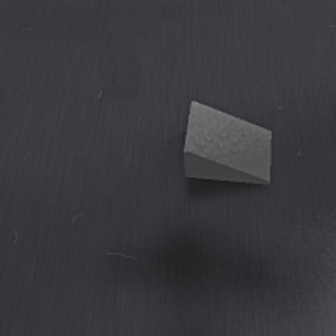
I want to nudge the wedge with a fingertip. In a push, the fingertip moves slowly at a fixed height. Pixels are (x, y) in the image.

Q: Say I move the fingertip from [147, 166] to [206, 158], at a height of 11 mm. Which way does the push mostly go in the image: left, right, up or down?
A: right

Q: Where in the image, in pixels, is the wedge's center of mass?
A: [219, 145]

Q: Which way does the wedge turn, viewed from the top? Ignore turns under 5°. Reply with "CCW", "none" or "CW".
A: CCW
